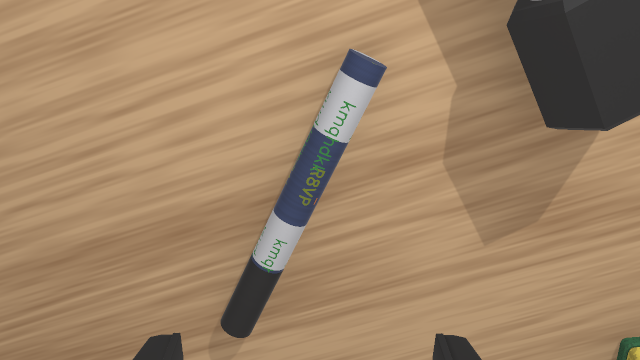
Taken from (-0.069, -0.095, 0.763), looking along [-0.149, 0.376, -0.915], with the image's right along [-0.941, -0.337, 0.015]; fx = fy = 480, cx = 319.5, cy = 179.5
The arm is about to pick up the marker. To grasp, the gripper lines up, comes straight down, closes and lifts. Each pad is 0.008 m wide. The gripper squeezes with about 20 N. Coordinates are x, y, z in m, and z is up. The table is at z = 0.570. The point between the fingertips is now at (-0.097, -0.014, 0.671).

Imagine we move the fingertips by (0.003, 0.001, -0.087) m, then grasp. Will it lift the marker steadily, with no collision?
No.
